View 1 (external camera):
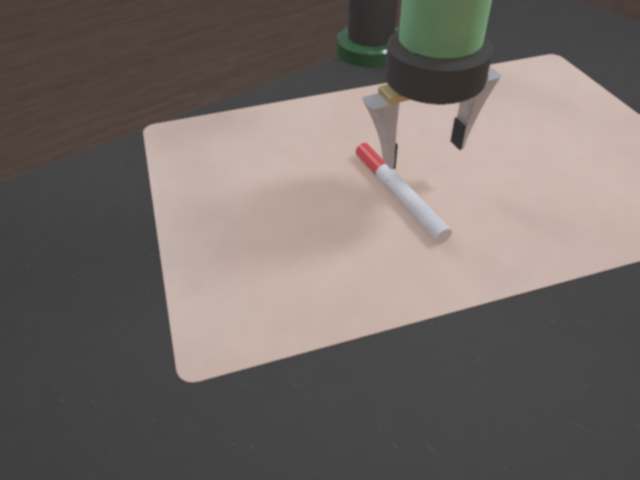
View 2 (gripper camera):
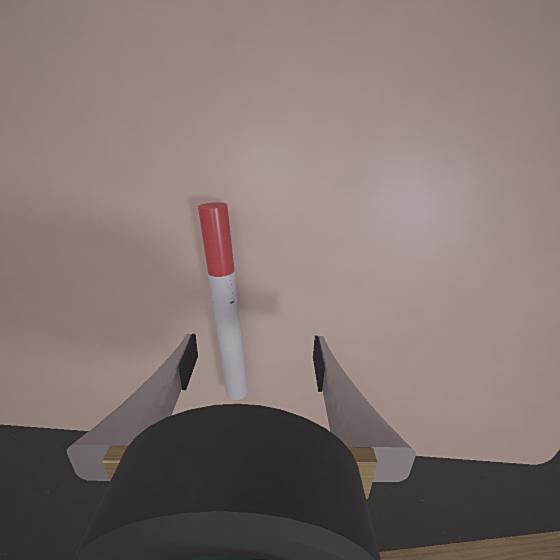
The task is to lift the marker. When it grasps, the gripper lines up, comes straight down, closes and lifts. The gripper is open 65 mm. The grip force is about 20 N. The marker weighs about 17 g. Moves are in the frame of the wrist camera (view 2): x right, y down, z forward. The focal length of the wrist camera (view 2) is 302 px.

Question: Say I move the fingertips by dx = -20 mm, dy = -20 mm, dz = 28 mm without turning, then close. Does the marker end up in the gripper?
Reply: Yes.

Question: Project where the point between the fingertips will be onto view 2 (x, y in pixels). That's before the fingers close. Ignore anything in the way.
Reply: [227, 305]

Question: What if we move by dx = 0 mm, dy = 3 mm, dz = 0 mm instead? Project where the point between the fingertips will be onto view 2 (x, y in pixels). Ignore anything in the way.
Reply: [255, 350]

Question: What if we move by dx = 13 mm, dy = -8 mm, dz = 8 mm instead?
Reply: [279, 329]

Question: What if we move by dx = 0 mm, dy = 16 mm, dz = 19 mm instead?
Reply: [258, 364]
